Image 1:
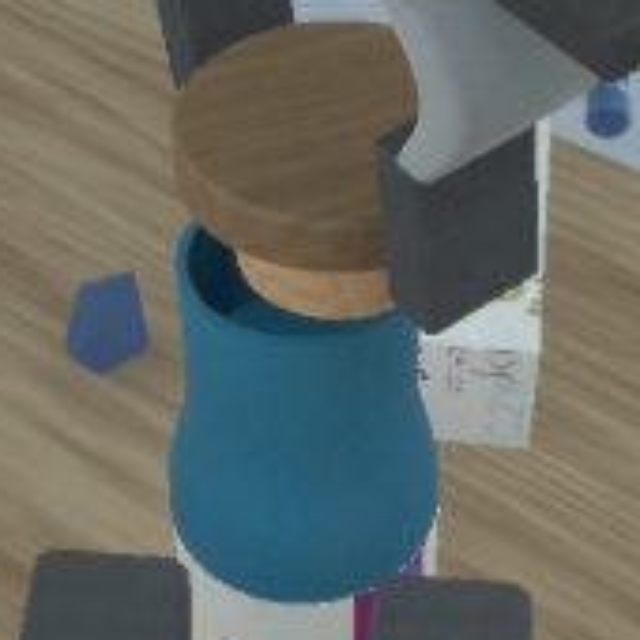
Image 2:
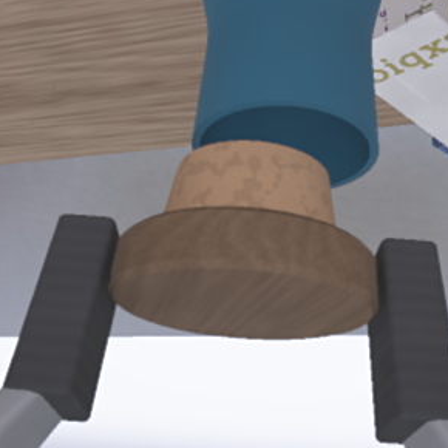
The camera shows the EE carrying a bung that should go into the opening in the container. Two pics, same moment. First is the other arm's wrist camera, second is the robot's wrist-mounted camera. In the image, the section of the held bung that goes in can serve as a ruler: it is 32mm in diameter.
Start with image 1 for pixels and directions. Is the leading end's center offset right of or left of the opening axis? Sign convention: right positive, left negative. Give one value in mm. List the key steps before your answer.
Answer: Leading end at (339, 245), opening at (299, 255)
Gap along the axis ≈ 4.6 mm
Pushed straight in, it lands at (338, 269)
Its miss has a component of 39.4 px right
Scale that way ≈ 6.9 px/mm
Offset = 39.4 / 6.9 = 5.7 mm
So: +5.7
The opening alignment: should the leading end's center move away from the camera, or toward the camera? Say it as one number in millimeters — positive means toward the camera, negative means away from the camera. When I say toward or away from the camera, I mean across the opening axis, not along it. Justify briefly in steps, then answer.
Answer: Image 1: leading end at (339, 245), opening at (299, 255)
Image 2: leading end at (253, 179), opening at (284, 152)
Let g be the gap along the axis, d the offset away from image 1's camera, and s the offset to the right in image 1
s ≈ 5.7 mm
In image 1 it looks 1.3 mm out along the axis: 0.73 g + 0.68 d - 0.01 s = 1.3
In image 2 it looks -5.8 mm across the axis (right is positive): 0.8 d - 0.6 s = -5.8
Solving: g = 4.6 mm, d = -3.0 mm
So: -3.0
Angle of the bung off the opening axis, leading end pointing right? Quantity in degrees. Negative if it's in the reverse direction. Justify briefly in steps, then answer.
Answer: Leading end at (339, 245)
20 mm back along its center line: (339, 135)
If it were straight, that would be at (339, 135)
The difference has a component of 0.1 px left
At about 7.46 px/mm, that's 0.1 / 7.46 = 0.0 mm
Its tail end leans asin(0.0 / 20) = 0° that way
So: 0
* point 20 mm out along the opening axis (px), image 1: (297, 148)
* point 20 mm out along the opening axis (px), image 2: (280, 255)
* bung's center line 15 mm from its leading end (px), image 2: (247, 256)
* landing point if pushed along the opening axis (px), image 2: (255, 158)
